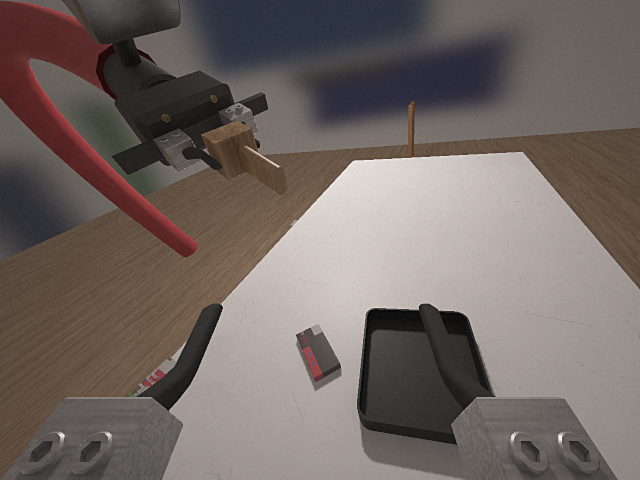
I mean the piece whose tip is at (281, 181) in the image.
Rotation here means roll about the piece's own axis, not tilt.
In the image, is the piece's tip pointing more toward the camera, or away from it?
Toward

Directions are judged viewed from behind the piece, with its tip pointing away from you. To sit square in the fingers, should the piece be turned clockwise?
Yes
